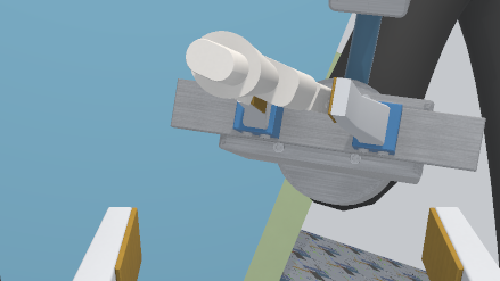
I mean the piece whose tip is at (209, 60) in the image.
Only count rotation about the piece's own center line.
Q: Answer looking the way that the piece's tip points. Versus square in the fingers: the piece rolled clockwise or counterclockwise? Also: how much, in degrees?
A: counterclockwise, 16°
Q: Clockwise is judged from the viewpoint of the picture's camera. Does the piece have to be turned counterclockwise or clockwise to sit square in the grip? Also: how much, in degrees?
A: counterclockwise, 16°
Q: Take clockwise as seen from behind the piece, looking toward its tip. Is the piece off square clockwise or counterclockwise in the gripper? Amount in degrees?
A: counterclockwise, 16°
